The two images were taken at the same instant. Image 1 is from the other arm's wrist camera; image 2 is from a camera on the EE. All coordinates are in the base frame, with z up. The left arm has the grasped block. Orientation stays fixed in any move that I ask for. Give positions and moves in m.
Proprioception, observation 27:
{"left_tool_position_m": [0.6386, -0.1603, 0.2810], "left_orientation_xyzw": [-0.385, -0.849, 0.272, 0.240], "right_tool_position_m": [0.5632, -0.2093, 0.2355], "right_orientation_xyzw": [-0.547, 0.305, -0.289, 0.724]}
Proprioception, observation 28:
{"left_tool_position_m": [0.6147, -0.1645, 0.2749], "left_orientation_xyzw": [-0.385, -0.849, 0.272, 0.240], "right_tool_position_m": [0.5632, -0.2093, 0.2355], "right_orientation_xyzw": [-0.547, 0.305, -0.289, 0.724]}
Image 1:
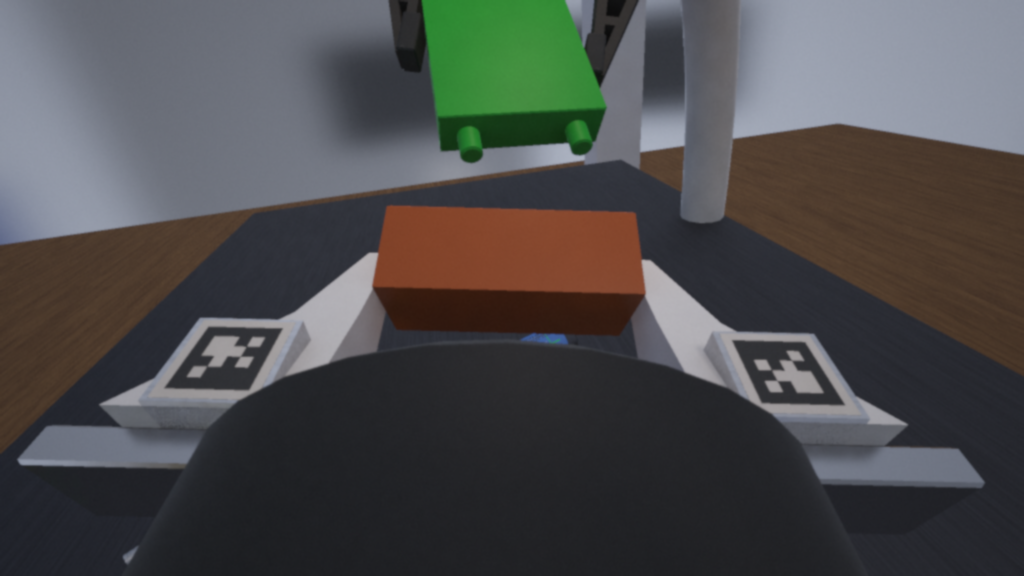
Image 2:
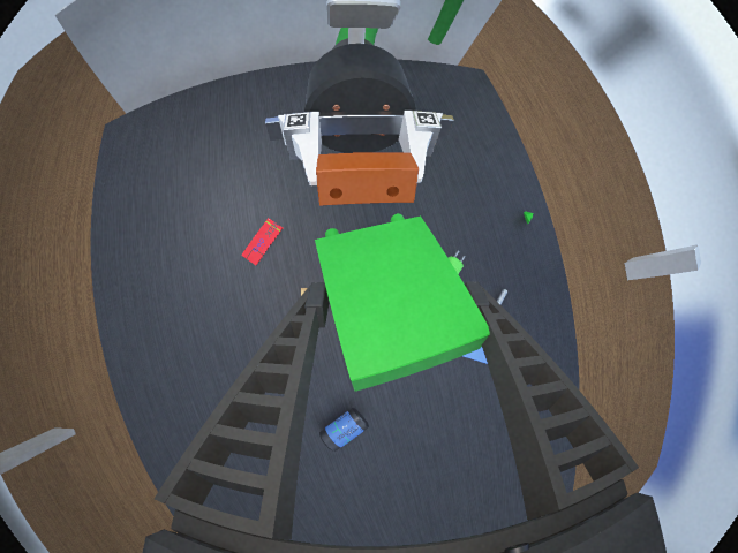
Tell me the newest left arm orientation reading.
[-0.385, -0.849, 0.272, 0.240]
